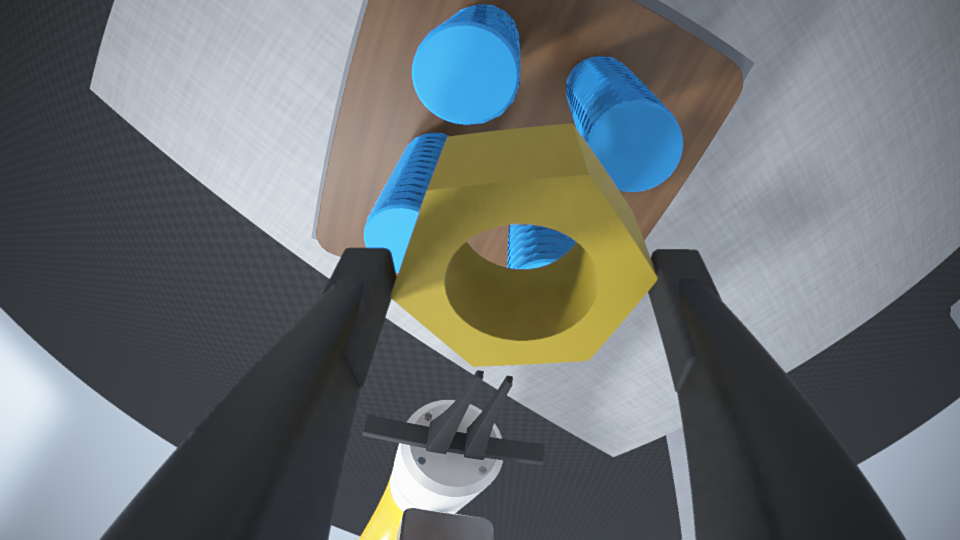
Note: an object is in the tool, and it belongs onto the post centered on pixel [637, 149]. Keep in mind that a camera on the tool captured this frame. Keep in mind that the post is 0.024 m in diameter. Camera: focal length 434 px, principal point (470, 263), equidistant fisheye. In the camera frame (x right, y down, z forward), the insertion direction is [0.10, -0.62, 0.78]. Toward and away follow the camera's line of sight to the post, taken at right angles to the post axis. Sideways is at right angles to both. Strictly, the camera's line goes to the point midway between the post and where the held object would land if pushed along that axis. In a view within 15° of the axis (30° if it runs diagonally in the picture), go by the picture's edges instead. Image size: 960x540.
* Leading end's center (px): (521, 220)
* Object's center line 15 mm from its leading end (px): (521, 268)
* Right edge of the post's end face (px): (680, 138)
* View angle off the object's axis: 33 degrees
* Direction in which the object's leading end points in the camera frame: [0.10, -0.62, 0.78]
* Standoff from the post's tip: 18.6 mm
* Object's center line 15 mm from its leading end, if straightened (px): (521, 268)
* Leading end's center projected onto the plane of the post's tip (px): (521, 177)
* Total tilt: 0 degrees
